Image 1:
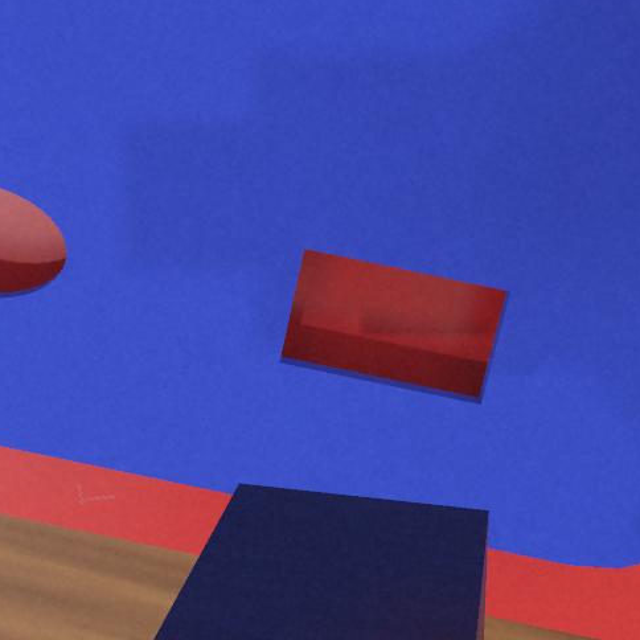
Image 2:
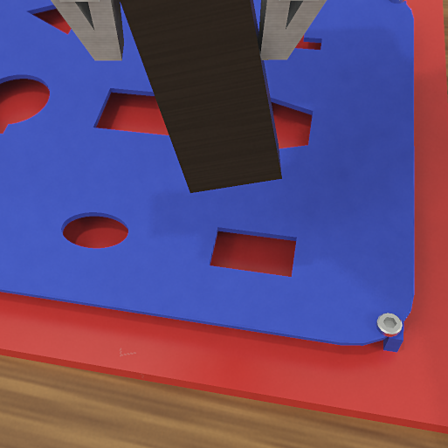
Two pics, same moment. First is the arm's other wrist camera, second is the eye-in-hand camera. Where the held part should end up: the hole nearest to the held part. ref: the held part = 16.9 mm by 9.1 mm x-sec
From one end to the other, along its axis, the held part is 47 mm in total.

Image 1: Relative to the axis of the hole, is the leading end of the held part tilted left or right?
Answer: right
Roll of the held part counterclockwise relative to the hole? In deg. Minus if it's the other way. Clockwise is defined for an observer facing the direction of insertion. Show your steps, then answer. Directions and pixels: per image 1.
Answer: Across its leading end, its midline runs from [246, 542] to [479, 570]
Matched to the hole, that would run from [249, 521] to [476, 591]
So it's rolled about 11° counterclockwise
Answer: 11
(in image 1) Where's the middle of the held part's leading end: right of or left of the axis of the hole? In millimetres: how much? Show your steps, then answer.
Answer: Leading end at [360, 556], hole at [393, 327]
Gap along the axis ≈ 32.6 mm
Pushed straight in, it lands at [347, 367]
Its miss has a component of 50.6 px left
Scale that way ≈ 10.8 px/mm
Offset = 50.6 / 10.8 = 4.7 mm
Answer: 4.7 mm left
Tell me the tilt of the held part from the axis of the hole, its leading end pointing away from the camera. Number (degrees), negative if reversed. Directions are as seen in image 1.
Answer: 4
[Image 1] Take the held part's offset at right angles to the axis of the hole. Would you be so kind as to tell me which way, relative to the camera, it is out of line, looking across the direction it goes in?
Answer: Away from the camera
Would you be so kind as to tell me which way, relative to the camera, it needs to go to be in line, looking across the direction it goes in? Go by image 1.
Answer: Toward the camera
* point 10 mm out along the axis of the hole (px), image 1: [401, 370]
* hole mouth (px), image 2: [253, 251]
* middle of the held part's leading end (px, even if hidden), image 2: [235, 170]
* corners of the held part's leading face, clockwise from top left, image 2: [194, 162], [276, 148], [279, 179], [193, 192]
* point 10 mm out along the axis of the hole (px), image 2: [254, 225]
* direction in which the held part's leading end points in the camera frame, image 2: [0.24, 0.59, 0.77]
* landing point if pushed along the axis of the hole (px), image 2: [236, 266]
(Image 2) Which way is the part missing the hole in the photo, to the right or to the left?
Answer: It's missing it to the left.
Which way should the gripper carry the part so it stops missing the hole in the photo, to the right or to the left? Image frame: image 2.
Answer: It should carry it to the right.
